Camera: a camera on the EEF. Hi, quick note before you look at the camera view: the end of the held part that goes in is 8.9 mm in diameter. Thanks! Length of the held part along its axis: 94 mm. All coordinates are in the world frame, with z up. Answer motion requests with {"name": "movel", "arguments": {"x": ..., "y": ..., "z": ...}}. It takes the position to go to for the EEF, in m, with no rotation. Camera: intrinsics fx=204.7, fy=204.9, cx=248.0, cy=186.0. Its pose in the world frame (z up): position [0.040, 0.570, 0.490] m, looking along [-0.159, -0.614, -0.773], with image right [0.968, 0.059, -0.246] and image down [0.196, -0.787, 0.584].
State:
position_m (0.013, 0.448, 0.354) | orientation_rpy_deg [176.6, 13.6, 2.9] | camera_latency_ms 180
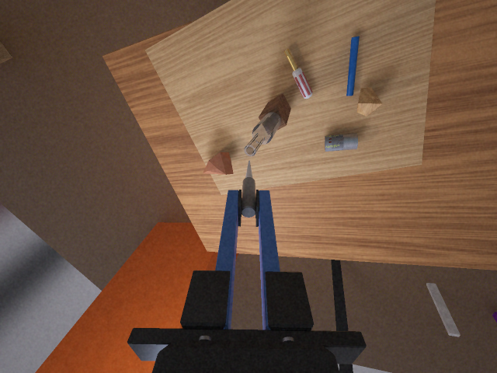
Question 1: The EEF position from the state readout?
(0.013, 0.448, 0.354)
